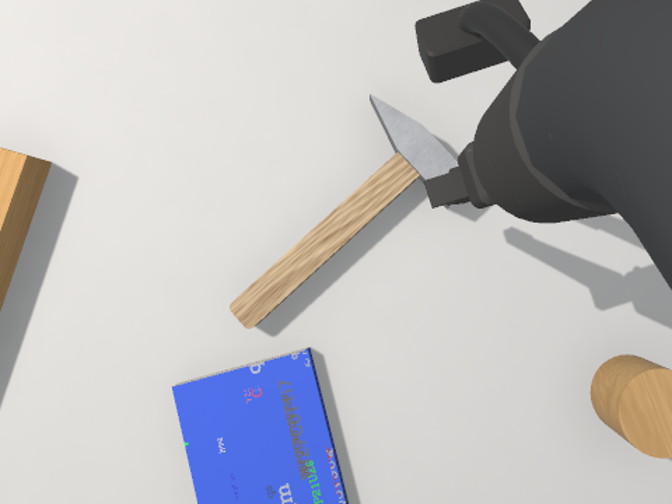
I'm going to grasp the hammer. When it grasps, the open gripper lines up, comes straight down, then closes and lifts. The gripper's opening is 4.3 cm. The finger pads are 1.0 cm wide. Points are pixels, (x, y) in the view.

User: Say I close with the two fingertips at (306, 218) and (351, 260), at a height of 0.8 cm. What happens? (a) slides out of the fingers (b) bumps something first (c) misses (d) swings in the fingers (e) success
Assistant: d
